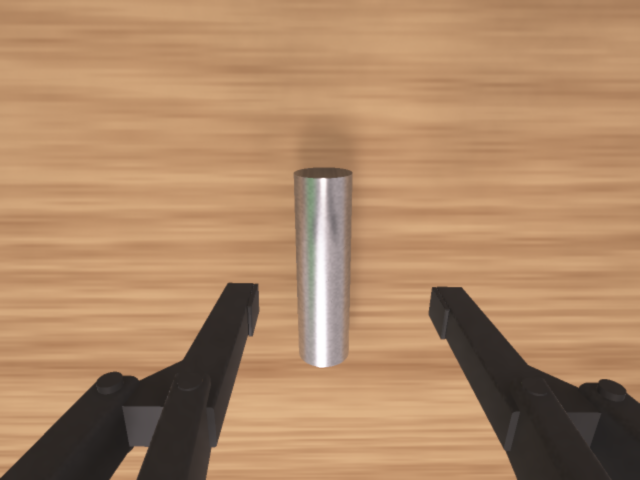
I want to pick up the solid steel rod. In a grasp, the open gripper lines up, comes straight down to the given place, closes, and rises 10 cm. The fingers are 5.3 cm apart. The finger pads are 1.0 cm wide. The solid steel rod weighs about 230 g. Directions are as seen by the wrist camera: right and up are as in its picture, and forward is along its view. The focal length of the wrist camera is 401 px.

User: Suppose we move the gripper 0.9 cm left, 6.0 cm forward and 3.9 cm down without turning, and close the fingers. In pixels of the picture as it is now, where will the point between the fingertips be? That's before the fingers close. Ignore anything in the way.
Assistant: (316, 364)

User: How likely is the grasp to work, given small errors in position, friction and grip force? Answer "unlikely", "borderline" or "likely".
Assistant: unlikely

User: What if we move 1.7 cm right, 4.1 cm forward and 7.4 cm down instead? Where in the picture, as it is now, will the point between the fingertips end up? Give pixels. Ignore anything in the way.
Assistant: (380, 464)

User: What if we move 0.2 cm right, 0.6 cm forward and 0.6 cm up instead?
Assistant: (350, 278)
